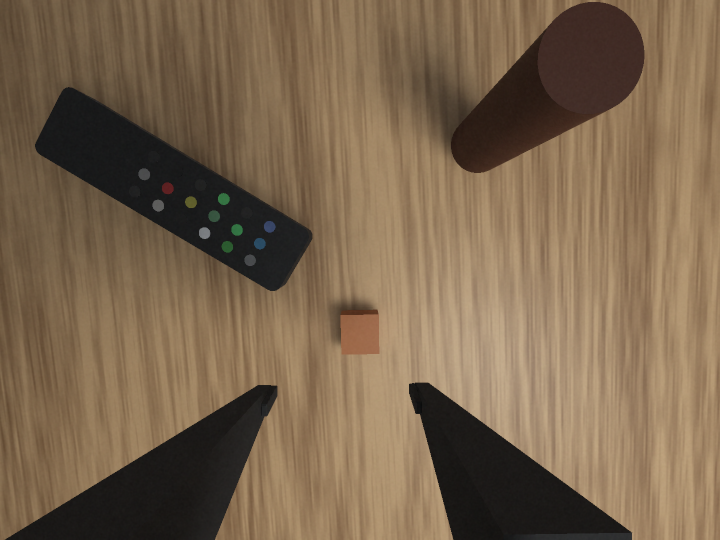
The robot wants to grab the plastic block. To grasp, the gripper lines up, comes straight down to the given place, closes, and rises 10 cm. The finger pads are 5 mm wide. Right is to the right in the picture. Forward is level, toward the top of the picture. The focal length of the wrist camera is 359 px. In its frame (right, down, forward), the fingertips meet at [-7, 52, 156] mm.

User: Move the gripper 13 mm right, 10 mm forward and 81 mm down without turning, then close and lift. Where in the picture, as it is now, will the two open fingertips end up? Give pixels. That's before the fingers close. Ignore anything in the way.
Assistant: [325, 323] and [412, 322]

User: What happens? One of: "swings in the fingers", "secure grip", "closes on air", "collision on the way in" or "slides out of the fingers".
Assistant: secure grip
